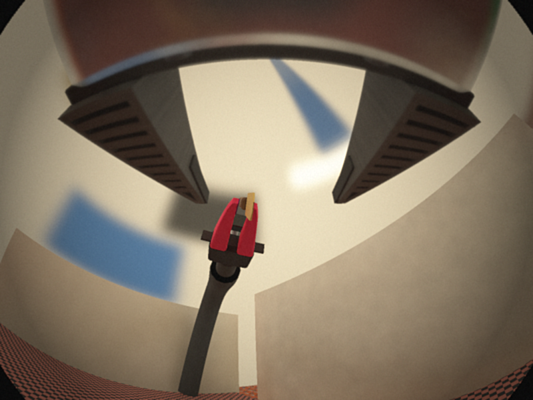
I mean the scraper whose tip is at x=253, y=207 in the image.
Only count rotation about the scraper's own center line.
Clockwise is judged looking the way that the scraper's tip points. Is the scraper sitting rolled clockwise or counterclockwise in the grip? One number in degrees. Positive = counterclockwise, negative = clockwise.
-7
